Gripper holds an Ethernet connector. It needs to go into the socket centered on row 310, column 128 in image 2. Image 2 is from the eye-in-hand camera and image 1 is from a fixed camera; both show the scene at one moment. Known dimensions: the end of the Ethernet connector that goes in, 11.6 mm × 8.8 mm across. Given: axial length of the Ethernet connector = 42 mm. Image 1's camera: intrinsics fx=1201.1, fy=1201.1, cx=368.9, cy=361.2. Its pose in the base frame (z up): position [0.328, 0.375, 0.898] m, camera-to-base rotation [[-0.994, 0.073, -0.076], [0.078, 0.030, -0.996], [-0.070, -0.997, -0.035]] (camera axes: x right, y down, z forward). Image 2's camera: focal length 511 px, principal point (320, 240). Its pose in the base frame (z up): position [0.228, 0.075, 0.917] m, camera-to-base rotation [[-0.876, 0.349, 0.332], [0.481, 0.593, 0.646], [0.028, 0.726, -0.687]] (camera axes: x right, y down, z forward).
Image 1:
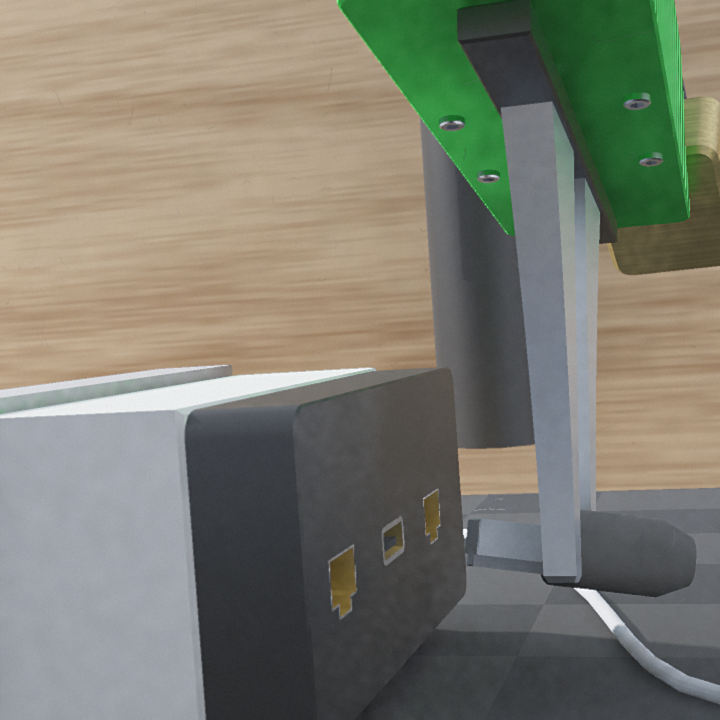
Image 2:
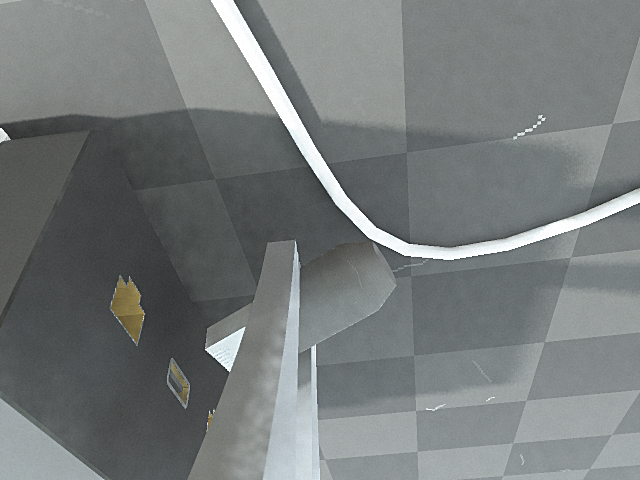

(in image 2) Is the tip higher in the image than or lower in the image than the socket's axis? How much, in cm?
1.08 cm lower

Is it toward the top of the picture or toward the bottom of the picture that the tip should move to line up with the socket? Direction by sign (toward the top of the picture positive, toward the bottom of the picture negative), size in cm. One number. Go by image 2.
1.08

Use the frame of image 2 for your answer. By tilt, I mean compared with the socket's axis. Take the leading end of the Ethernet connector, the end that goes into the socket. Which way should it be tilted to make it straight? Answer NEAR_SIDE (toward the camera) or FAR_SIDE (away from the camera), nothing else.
NEAR_SIDE

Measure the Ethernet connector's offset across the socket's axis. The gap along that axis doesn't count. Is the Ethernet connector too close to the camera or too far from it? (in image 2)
Too far

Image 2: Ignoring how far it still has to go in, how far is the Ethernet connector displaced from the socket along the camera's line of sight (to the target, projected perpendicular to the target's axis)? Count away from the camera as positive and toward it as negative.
+17.7 mm

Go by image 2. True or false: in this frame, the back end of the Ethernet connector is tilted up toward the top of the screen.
True

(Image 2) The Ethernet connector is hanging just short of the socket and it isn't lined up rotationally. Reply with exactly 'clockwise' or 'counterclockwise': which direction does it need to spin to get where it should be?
counterclockwise

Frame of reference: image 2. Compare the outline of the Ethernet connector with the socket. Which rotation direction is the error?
Clockwise

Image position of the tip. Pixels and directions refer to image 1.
(472, 536)

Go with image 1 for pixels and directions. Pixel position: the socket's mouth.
(431, 512)

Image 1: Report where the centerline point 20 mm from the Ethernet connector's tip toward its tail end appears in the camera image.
(575, 548)

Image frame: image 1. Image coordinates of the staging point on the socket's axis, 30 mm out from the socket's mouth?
(577, 509)

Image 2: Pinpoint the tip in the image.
(221, 354)

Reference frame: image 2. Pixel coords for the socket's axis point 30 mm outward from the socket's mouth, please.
(280, 295)

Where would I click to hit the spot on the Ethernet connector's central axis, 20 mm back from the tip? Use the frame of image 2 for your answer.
(296, 312)

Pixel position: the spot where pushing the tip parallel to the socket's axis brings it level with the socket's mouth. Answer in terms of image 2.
(166, 359)

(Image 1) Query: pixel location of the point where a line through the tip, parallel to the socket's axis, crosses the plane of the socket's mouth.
(406, 537)

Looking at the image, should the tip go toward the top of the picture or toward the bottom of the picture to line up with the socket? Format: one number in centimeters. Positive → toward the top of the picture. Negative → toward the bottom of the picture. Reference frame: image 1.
0.48

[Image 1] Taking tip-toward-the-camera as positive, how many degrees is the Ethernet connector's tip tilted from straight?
24.0 degrees

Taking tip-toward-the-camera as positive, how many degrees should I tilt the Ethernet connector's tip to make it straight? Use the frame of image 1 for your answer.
-24.0 degrees
